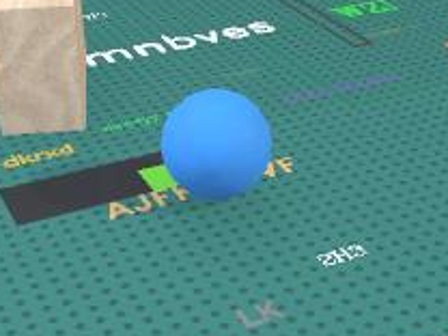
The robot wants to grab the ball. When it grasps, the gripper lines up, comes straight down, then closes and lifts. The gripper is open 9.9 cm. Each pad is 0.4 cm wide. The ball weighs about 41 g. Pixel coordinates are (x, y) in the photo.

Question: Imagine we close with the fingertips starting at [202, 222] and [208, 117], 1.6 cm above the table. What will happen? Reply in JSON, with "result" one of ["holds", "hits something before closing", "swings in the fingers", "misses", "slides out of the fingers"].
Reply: {"result": "holds"}
